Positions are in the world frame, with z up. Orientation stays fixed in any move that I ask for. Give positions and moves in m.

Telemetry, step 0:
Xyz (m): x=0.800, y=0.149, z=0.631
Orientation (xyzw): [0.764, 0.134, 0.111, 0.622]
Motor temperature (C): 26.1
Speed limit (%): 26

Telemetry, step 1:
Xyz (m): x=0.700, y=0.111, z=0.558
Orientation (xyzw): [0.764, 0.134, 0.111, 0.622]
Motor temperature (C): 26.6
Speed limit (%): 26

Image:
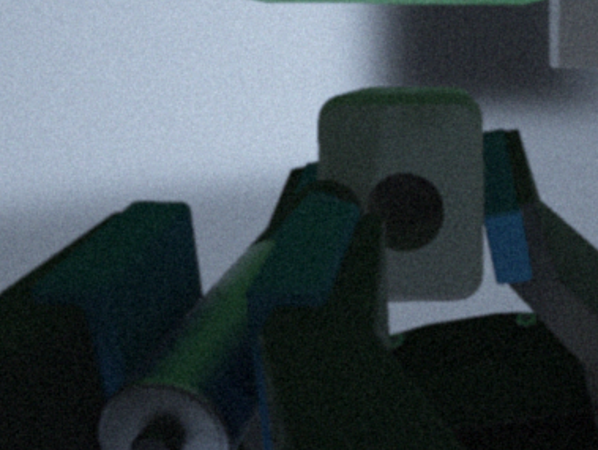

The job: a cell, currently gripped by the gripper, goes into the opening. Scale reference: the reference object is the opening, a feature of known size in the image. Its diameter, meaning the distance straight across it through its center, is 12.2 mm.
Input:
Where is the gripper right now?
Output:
x=0.700, y=0.111, z=0.558
